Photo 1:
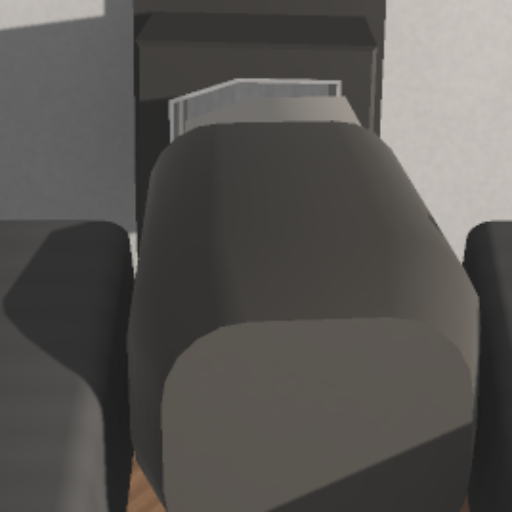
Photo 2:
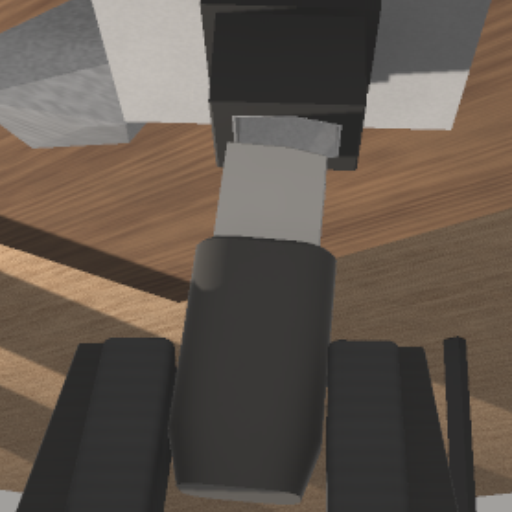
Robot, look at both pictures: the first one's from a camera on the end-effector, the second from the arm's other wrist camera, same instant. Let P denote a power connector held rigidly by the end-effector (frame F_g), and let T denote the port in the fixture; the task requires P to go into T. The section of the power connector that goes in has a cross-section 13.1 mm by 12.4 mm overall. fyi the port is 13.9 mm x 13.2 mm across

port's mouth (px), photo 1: (253, 156)
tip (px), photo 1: (265, 169)
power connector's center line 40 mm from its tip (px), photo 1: (314, 422)
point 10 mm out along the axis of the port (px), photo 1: (250, 195)
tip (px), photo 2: (278, 164)
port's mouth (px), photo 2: (287, 140)
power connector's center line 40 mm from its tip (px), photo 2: (241, 477)
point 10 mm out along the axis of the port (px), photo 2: (284, 207)
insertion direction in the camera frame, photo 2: [0.00, -0.85, 0.53]
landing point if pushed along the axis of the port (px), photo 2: (279, 140)
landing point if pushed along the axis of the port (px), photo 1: (266, 155)
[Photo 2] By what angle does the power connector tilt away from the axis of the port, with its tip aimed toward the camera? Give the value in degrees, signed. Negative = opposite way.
1
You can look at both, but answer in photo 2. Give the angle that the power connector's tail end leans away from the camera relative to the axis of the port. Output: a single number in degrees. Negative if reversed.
1
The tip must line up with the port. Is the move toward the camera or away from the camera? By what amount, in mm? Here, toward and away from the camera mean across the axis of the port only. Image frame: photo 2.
toward, 0.1 mm
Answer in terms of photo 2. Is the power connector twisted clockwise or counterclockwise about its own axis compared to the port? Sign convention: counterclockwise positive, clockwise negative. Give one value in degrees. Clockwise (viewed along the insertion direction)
1
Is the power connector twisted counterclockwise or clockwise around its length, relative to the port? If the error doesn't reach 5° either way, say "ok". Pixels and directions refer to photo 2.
ok
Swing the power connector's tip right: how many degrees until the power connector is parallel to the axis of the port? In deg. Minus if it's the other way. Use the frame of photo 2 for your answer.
-4
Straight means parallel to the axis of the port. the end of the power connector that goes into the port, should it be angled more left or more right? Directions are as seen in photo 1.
right
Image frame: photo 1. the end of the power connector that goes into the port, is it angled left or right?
left
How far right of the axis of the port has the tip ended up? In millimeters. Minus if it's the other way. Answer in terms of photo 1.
1.1
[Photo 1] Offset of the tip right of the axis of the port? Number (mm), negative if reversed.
1.1
